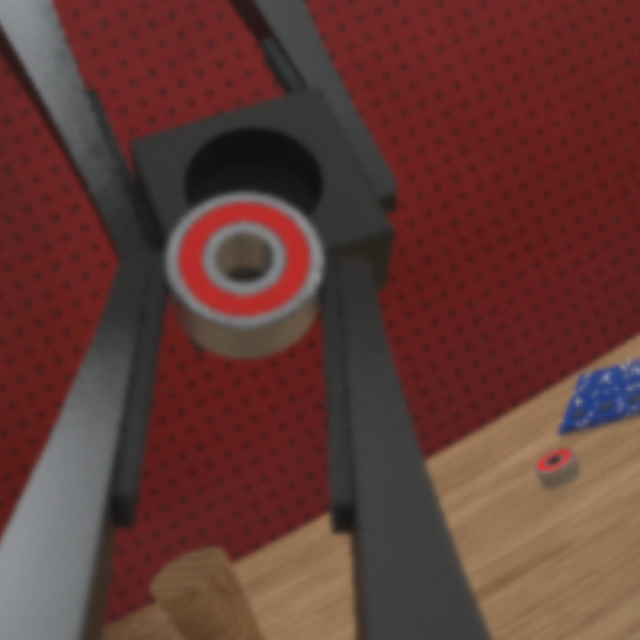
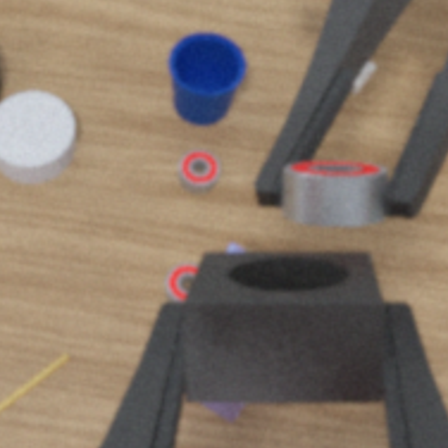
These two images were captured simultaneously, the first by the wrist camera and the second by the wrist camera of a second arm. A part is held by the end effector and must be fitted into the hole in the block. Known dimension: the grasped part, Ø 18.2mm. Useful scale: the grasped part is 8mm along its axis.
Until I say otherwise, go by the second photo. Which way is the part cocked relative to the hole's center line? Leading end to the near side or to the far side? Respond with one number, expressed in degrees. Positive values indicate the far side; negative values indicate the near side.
-1

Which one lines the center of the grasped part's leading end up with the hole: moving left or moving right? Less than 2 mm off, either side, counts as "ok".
Left

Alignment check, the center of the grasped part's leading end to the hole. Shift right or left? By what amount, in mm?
7.6 mm left

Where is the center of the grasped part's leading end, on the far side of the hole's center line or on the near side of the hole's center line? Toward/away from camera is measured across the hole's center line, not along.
Far side
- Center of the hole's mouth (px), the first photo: (253, 182)
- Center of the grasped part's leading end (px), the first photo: (245, 291)
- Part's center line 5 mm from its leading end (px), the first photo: (244, 271)
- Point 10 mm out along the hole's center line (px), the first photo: (253, 138)
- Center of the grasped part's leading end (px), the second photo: (335, 215)
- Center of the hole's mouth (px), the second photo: (288, 273)
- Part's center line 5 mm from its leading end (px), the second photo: (335, 186)
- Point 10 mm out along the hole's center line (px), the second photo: (288, 210)
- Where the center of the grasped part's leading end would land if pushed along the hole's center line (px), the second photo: (334, 244)
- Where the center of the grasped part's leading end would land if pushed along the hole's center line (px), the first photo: (245, 311)
